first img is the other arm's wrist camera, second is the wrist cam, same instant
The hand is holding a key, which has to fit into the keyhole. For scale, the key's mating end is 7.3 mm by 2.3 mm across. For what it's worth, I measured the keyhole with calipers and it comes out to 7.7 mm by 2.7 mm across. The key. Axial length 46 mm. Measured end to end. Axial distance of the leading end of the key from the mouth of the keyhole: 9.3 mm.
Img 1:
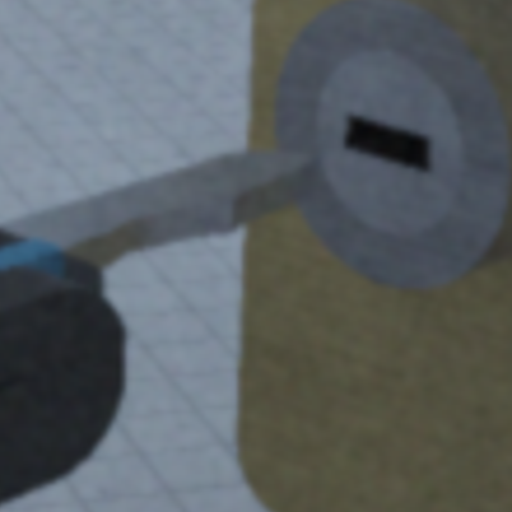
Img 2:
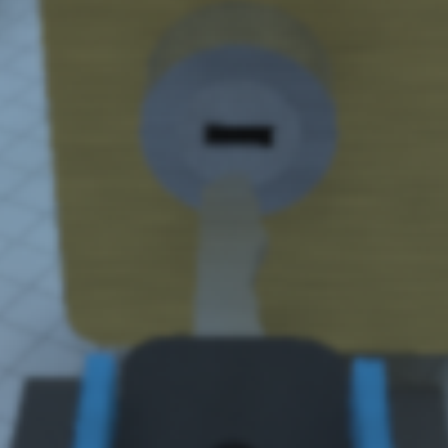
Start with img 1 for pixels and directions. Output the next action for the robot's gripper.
It's lined up and straight, so guide it straight in.
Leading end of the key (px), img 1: [303, 170]
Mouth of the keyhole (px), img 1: [388, 142]
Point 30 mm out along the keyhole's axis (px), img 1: [93, 239]
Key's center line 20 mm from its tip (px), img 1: [100, 236]
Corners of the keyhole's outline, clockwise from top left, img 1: [346, 112], [432, 137], [430, 173], [345, 148]
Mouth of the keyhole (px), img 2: [238, 135]
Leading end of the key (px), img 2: [237, 182]
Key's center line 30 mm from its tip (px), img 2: [234, 372]
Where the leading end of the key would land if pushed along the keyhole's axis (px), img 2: [238, 135]
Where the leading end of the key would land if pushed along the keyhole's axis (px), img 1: [388, 142]
